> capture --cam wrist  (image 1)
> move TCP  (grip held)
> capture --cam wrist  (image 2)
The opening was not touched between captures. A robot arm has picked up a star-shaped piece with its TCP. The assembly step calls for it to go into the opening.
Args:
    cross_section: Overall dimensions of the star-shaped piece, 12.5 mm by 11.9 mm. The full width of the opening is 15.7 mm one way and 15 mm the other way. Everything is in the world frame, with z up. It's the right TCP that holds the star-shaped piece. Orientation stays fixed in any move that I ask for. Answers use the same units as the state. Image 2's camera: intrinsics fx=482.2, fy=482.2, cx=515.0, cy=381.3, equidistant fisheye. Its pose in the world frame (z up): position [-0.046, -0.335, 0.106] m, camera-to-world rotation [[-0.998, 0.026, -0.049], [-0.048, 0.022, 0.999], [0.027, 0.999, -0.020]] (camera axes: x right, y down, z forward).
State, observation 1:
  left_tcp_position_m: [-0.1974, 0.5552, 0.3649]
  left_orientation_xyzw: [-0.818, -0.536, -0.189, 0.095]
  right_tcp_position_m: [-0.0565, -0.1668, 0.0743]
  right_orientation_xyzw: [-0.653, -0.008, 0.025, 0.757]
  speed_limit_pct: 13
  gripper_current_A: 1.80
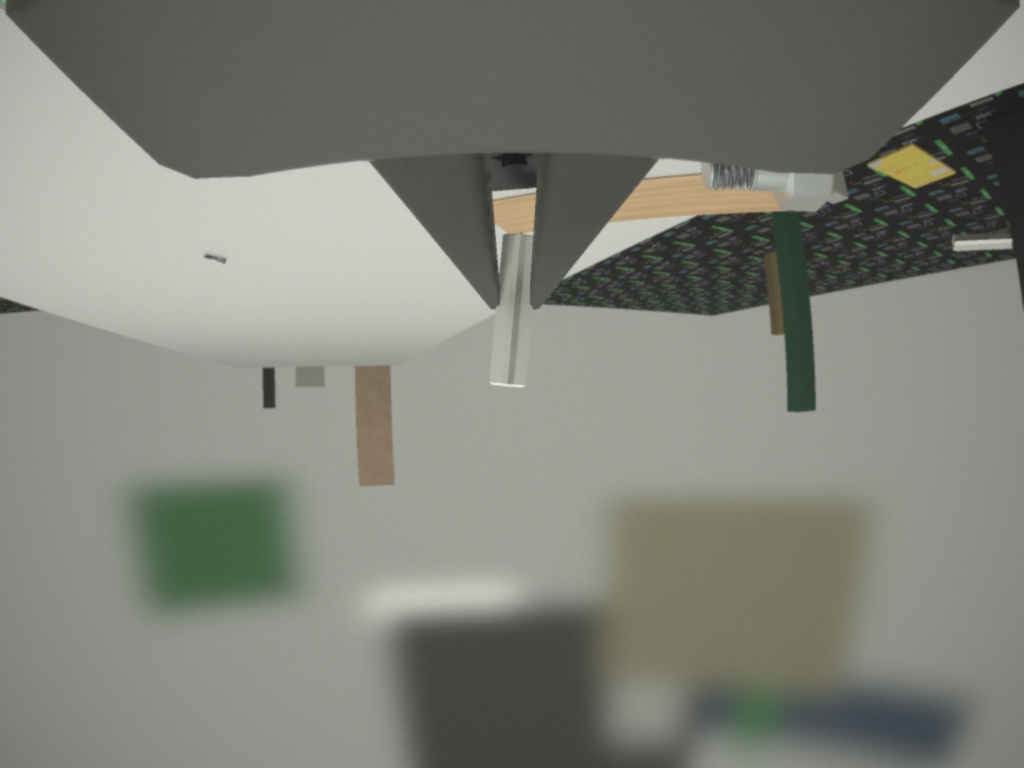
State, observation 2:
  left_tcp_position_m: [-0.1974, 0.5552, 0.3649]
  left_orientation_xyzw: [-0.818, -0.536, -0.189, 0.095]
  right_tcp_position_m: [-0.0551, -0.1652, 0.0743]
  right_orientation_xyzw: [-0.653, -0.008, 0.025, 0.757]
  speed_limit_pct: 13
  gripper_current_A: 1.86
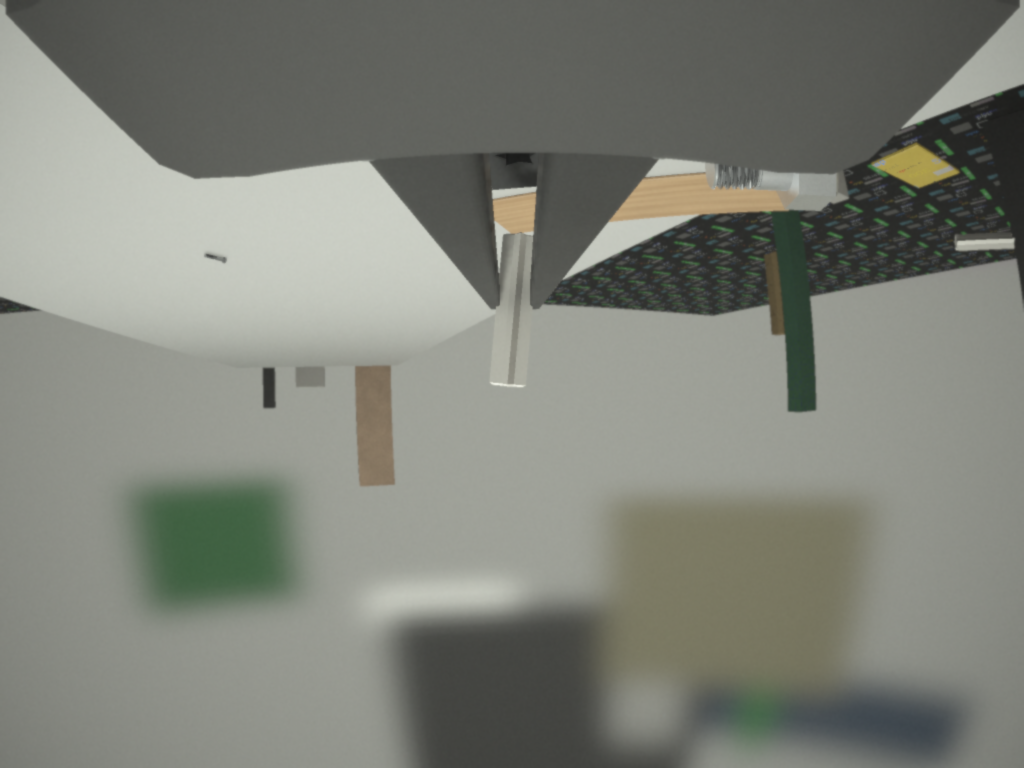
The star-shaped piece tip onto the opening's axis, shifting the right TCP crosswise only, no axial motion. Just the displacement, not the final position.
[0.0011, -0.0095, 0.0000]
